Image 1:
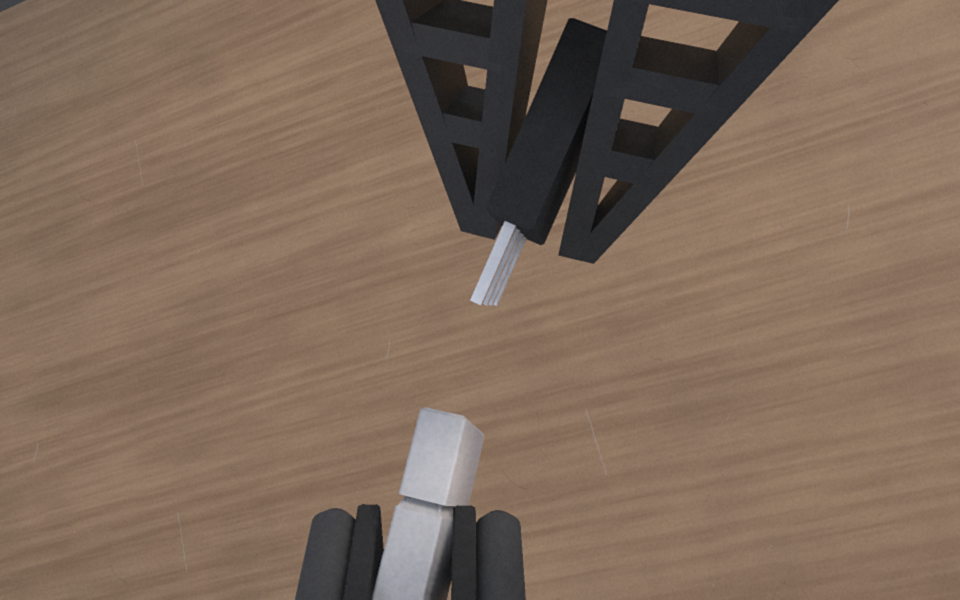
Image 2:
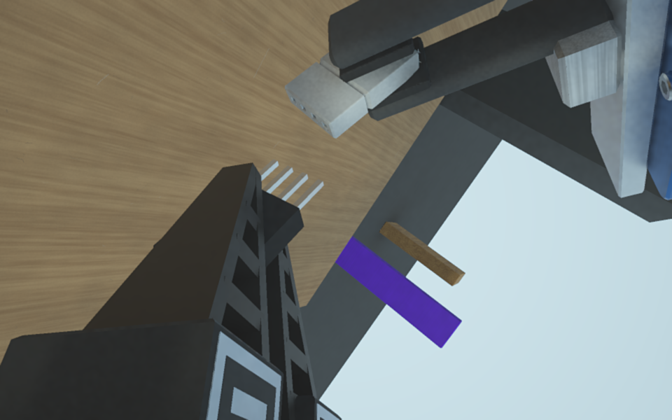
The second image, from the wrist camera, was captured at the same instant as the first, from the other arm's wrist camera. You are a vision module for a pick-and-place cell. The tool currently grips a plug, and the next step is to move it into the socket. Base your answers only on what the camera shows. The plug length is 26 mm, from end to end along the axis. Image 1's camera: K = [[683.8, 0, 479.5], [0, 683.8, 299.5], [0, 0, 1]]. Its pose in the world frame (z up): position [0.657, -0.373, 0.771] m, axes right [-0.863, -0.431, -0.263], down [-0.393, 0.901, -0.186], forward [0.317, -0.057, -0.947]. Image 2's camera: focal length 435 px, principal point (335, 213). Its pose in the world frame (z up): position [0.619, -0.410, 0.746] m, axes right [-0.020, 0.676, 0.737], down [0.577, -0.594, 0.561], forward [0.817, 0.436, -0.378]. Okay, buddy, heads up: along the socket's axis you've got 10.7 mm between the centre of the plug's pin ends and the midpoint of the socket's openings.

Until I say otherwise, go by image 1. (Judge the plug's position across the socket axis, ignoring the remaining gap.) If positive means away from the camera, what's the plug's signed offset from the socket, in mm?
-11.7 mm
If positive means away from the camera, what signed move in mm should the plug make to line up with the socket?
+11.7 mm
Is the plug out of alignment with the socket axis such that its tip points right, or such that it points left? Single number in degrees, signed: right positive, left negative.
-10
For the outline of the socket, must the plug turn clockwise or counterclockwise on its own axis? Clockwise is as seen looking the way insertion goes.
Clockwise
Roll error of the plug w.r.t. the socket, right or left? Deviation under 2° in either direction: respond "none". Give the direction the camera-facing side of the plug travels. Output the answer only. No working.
Right
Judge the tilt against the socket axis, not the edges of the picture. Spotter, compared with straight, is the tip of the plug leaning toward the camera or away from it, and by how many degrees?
Away from the camera, 18°
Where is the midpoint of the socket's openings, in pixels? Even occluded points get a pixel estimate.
(456, 420)
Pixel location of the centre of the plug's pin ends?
(485, 303)
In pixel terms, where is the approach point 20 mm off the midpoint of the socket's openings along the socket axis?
(496, 253)
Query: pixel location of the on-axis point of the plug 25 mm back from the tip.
(589, 65)
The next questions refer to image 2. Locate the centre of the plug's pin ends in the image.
(297, 171)
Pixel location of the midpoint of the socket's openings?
(308, 112)
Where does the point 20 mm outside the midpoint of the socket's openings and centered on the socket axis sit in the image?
(229, 175)
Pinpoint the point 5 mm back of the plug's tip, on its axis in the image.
(279, 189)
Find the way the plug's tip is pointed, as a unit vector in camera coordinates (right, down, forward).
[0.59, -0.65, 0.48]
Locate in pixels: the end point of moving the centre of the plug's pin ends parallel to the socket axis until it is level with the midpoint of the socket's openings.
(342, 135)
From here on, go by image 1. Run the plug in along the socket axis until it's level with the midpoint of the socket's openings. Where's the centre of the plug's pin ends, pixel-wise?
(459, 410)
